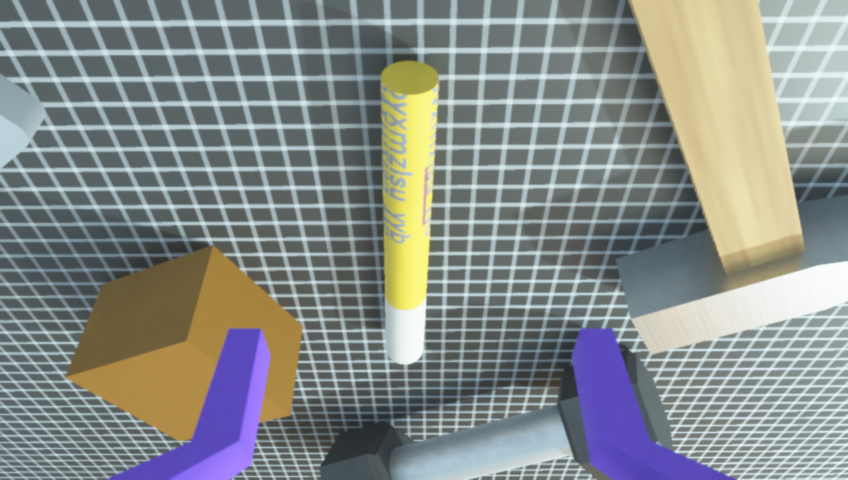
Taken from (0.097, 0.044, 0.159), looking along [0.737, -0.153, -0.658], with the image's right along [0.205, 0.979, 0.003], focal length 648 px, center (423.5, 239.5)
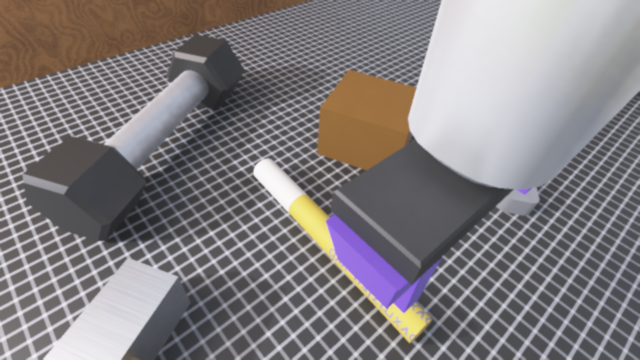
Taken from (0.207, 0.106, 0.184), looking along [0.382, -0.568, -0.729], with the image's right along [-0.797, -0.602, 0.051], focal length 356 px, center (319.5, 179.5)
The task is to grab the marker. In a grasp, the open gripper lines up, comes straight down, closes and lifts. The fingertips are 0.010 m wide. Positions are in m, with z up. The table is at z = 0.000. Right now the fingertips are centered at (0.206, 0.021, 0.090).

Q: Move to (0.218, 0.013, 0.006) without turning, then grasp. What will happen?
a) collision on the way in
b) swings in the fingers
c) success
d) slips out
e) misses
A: c

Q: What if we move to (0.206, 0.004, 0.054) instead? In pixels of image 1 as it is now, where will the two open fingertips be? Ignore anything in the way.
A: (222, 223) and (480, 223)

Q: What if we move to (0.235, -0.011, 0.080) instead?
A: (197, 387) and (445, 386)

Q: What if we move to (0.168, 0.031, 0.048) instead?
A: (273, 53) and (587, 54)

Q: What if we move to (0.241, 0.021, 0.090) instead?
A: (321, 419) and (580, 419)

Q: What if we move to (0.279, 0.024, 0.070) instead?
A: (380, 412) and (585, 412)

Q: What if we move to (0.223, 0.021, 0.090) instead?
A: (295, 383) and (578, 383)

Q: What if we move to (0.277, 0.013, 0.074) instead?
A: (341, 427) and (549, 426)
